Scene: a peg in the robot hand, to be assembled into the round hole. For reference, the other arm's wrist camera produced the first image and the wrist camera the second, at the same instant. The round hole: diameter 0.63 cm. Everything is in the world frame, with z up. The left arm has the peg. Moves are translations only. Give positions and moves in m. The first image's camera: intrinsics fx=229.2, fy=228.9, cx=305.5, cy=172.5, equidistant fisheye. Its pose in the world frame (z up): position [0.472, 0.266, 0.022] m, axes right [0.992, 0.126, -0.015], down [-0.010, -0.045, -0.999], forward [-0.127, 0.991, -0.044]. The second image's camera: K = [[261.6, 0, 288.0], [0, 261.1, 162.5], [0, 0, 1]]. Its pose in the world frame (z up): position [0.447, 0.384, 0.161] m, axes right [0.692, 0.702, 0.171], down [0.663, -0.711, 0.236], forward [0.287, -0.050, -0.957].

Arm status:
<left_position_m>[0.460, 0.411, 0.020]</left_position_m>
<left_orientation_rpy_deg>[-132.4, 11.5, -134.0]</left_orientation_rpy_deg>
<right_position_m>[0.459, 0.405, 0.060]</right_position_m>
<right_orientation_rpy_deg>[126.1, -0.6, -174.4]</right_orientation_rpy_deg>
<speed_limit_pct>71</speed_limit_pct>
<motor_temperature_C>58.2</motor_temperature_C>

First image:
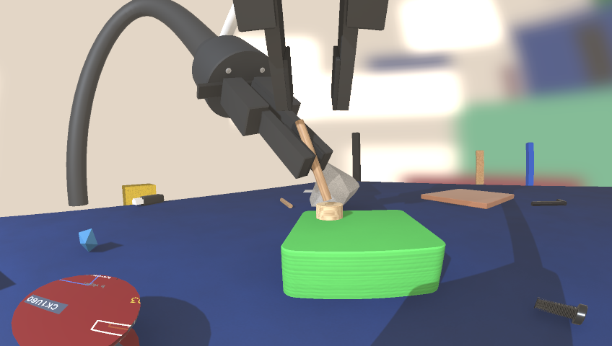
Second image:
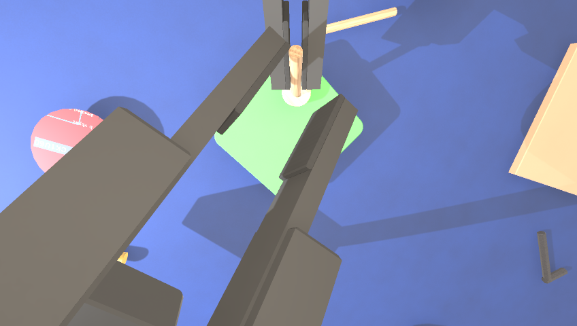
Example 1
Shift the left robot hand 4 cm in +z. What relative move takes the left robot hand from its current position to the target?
[0.000, 0.000, 0.040]
